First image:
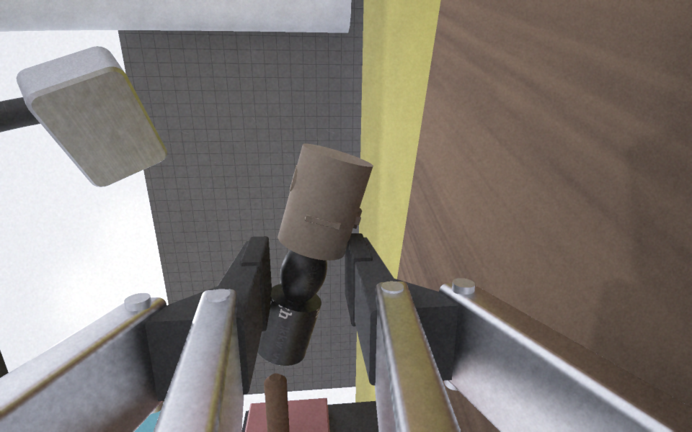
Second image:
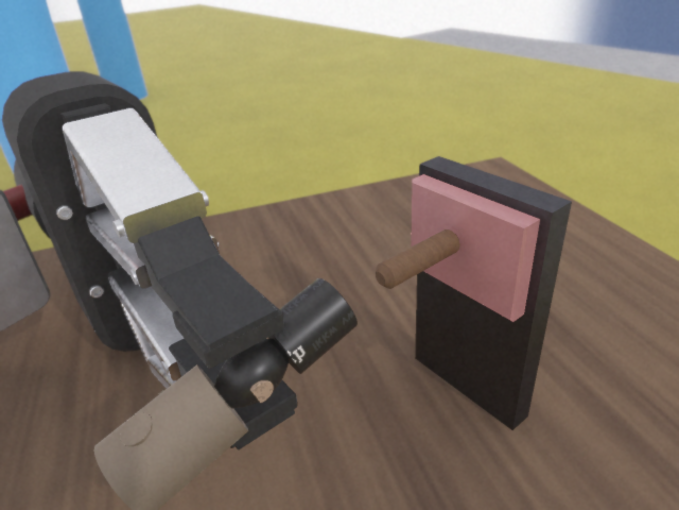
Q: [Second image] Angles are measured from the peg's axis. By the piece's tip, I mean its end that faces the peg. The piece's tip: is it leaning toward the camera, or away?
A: toward
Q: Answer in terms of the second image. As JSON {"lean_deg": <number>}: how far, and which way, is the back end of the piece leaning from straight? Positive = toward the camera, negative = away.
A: {"lean_deg": -13}
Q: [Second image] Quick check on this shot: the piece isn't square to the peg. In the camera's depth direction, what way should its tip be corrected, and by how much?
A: Away from the camera, 13°
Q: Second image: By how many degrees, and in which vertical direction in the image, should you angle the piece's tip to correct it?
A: 11° down
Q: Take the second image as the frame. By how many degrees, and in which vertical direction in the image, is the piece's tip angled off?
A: 11° up
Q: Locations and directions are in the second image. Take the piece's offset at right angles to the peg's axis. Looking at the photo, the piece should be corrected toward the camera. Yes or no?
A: Yes
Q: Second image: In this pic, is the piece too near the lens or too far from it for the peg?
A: Too far
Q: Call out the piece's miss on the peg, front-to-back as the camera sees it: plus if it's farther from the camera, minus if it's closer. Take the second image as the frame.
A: +4 mm
